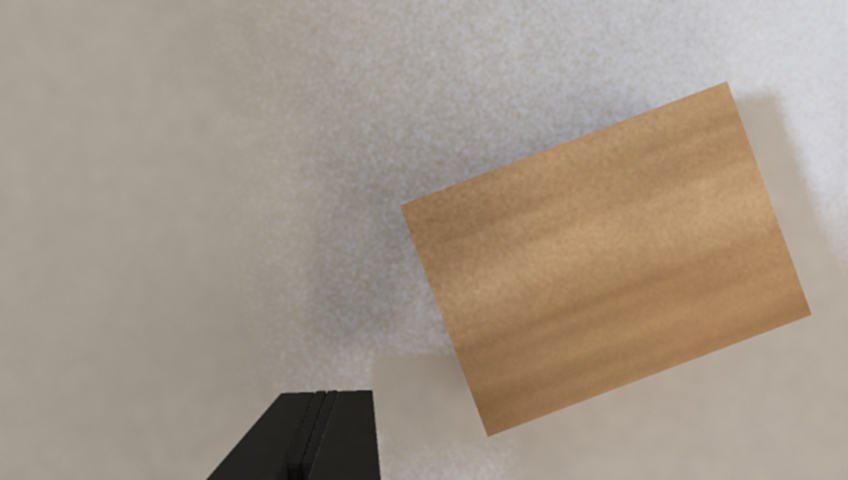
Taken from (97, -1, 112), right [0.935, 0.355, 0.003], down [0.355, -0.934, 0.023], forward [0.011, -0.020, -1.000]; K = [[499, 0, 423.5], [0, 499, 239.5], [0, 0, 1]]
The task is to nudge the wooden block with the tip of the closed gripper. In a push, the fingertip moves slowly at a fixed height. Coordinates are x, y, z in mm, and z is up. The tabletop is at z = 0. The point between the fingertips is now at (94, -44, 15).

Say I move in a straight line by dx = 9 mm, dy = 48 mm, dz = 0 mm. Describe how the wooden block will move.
It slides, and turns clockwise by about 25° (seen from above).
